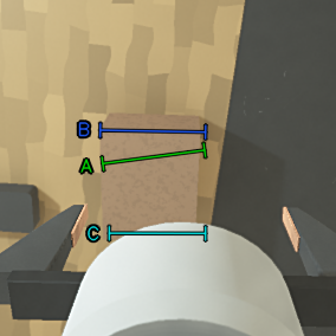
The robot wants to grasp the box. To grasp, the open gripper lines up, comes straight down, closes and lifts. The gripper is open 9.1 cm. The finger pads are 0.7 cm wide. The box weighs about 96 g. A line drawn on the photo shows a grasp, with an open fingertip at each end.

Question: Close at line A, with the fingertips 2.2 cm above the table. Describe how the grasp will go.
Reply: It's held firmly, and lifts cleanly.
